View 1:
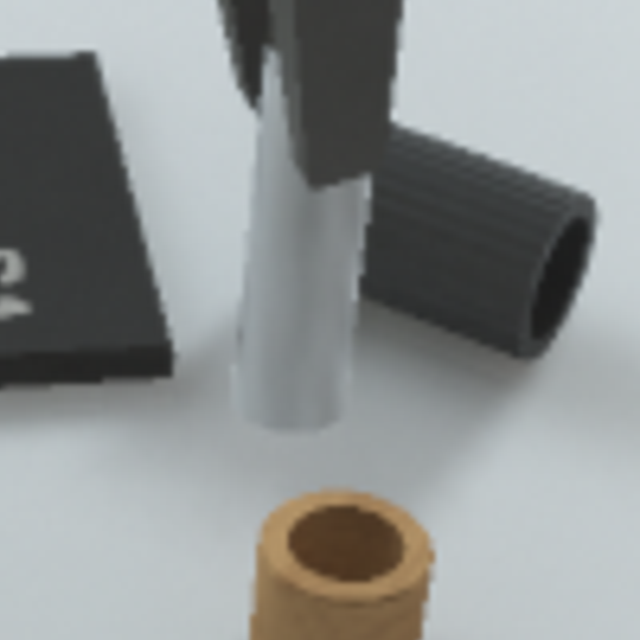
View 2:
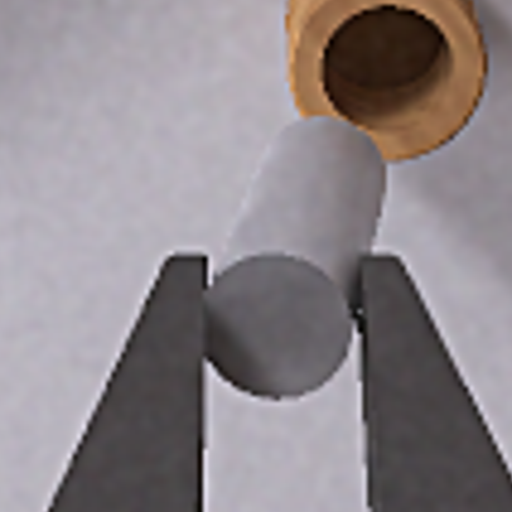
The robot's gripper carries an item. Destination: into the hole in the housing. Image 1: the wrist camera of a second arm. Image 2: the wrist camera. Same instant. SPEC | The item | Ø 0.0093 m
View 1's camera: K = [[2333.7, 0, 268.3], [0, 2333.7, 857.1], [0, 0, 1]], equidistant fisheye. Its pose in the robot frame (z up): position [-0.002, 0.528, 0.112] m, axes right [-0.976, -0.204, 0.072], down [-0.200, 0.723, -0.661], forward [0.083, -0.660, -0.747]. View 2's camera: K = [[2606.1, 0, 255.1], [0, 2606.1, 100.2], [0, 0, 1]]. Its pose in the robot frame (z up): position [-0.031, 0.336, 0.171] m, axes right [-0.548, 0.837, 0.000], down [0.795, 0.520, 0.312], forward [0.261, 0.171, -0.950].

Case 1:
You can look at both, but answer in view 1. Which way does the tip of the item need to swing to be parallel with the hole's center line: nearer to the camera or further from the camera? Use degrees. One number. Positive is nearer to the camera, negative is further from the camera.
-7

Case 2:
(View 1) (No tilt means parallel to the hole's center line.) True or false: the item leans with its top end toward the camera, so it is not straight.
False

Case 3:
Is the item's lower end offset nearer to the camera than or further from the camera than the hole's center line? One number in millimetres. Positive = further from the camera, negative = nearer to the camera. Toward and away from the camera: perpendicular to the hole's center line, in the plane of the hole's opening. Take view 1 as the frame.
2.7

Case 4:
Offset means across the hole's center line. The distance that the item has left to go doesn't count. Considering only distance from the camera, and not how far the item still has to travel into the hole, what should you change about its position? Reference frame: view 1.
Move it closer to the camera
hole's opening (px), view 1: [346, 543]
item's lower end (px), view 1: [287, 404]
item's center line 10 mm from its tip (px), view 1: [299, 298]
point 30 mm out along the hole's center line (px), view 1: [383, 252]
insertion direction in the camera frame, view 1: [-0.07, 0.66, 0.75]
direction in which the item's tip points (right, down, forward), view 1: [-0.09, 0.75, 0.65]
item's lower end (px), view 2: [322, 178]
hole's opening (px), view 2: [387, 69]
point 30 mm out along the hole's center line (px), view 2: [410, 208]
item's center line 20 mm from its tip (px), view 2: [295, 264]
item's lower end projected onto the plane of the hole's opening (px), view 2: [318, 124]
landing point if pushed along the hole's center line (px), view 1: [276, 515]
